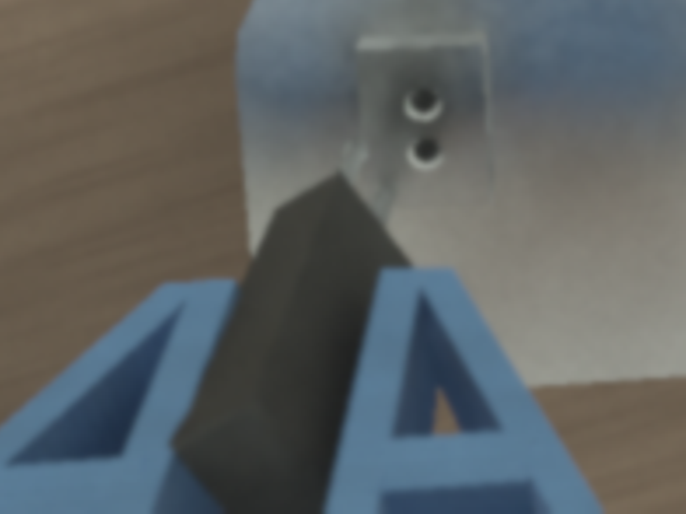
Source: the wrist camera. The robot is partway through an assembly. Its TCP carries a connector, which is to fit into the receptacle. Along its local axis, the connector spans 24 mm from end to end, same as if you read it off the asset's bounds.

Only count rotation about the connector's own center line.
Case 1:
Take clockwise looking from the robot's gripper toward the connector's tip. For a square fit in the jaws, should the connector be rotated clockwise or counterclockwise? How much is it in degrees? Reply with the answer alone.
31 degrees clockwise
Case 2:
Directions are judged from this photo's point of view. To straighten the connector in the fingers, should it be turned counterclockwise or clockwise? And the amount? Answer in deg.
31 degrees clockwise
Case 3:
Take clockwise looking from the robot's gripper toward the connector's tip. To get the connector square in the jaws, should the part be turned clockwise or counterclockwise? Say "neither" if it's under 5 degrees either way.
clockwise
